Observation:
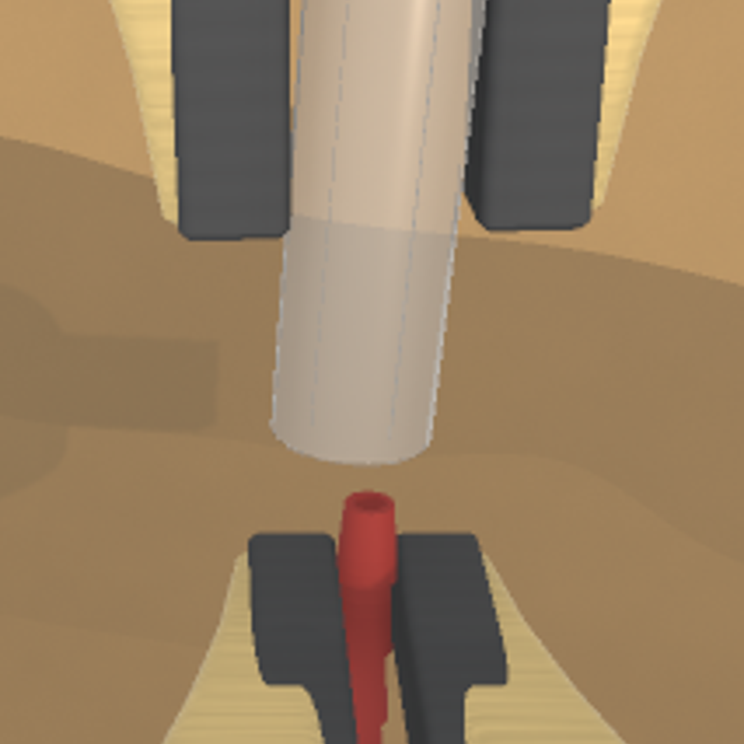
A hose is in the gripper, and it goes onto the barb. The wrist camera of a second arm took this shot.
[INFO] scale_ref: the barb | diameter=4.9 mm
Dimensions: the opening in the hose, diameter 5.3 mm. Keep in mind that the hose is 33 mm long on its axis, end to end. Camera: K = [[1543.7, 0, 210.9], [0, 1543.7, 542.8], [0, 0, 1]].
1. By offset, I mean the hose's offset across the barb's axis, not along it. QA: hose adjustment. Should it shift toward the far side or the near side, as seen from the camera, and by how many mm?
Far side, 12 mm
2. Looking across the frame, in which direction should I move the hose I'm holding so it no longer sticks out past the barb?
To the right.
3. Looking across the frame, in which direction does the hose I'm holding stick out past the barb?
To the left.
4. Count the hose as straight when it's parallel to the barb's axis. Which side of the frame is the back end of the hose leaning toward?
Right
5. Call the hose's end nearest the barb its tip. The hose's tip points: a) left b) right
a
